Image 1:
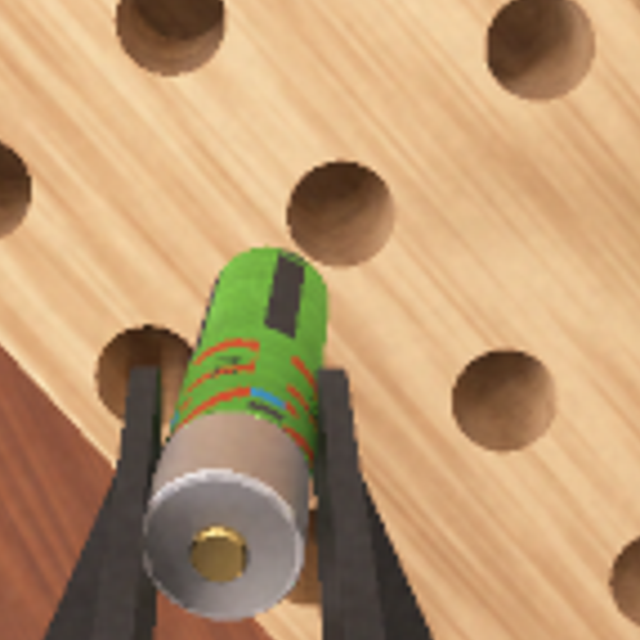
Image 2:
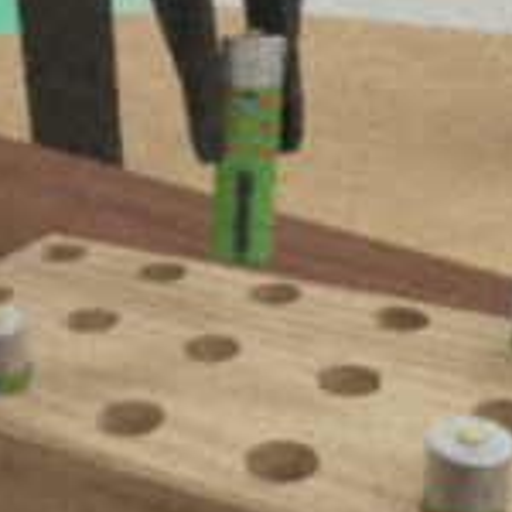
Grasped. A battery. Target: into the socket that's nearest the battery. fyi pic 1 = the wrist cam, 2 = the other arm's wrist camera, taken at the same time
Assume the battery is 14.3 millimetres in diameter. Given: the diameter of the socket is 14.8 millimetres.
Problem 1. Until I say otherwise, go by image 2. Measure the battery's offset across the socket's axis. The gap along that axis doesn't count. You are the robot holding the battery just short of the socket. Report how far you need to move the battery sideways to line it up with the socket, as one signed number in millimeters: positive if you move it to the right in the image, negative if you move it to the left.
-7.5 mm

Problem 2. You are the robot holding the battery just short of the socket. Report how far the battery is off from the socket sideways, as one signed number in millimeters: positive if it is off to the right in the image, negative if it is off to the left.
+7.5 mm

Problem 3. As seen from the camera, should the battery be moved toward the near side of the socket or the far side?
near

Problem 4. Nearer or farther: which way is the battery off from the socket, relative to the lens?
Farther

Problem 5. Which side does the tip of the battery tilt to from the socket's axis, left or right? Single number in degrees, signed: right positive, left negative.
-4

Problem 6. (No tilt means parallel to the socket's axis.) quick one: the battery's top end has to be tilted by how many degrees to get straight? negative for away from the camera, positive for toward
+7°

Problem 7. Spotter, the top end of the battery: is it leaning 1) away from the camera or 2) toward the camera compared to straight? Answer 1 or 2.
1
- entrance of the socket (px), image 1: (341, 214)
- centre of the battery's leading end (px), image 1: (270, 301)
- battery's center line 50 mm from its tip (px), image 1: (220, 549)
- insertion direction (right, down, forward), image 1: [0.00, -0.14, 0.99]
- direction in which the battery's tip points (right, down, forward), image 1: [0.11, -0.23, 0.97]
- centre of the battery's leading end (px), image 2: (240, 257)
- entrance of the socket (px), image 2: (210, 348)
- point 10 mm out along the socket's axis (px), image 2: (209, 310)
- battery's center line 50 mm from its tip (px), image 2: (252, 36)
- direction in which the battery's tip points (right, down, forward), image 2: [-0.04, 0.95, 0.31]
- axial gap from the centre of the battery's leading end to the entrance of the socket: 19.7 mm
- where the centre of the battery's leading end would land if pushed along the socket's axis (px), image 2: (241, 331)
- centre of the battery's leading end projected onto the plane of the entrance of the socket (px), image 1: (267, 252)
